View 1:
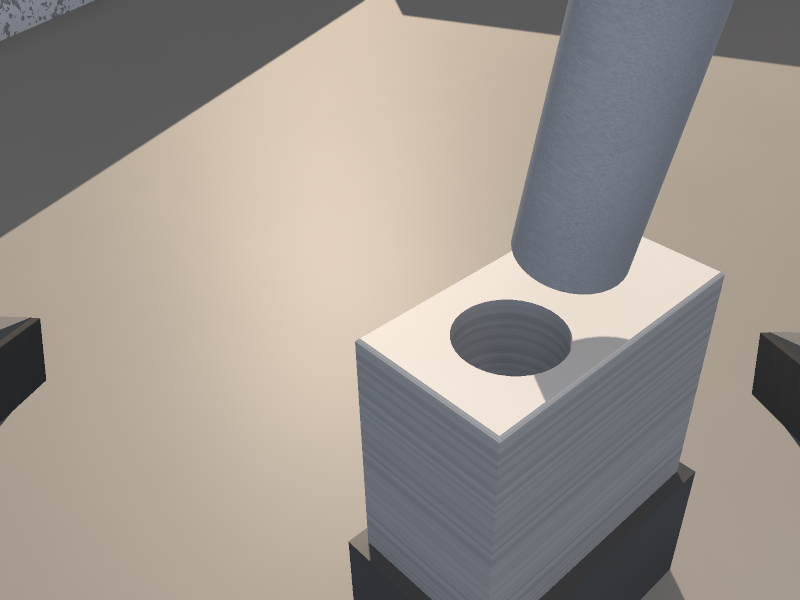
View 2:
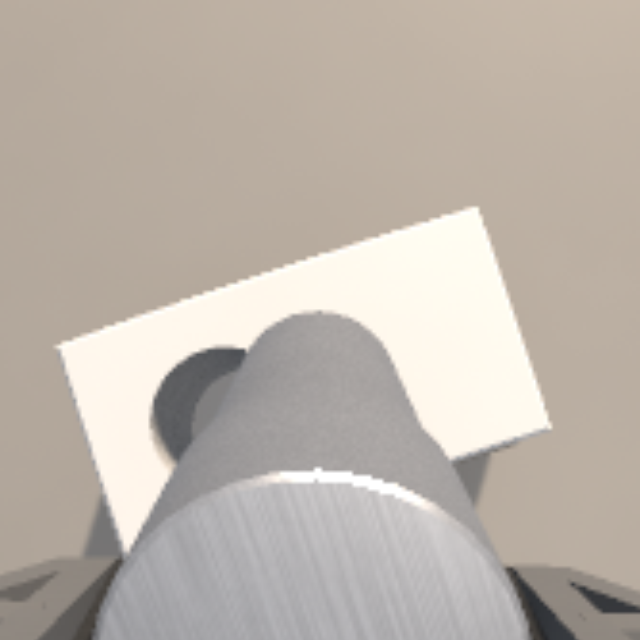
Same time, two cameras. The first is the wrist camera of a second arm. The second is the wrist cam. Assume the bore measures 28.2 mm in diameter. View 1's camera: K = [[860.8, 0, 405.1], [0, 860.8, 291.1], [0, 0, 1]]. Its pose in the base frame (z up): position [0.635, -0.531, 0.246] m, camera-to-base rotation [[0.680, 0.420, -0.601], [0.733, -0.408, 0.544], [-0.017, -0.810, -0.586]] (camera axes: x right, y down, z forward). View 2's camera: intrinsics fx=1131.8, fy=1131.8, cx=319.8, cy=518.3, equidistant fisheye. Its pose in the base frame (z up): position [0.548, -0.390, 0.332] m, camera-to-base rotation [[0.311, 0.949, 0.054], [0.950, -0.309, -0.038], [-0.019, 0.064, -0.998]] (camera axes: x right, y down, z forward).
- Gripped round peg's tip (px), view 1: (570,250)
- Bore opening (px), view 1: (510,335)
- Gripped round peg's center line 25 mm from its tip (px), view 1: (597,164)
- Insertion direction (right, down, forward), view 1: [0.02, 0.81, 0.59]
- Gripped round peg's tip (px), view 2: (317,391)
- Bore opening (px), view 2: (224,421)
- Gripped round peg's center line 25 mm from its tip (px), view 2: (316,417)
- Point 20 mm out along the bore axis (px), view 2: (211,419)
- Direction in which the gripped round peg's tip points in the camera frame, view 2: [0.00, -0.27, 0.96]
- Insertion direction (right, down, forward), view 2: [0.02, -0.06, 1.00]
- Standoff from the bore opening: 15.4 mm
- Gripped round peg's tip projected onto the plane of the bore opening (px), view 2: (319,395)
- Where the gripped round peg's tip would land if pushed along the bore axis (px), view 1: (564,304)
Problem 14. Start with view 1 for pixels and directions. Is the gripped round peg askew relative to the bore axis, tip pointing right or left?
Left
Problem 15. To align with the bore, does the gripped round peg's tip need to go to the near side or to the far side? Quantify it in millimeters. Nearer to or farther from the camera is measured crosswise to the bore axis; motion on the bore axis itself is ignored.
Near side, 14.2 mm
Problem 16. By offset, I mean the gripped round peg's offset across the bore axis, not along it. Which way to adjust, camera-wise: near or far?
Near.
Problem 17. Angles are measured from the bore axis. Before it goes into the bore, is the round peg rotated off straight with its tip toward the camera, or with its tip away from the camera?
It's rotated with its tip away from the camera.
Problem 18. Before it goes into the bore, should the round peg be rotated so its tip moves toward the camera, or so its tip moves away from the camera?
It should be rotated so its tip moves toward the camera.
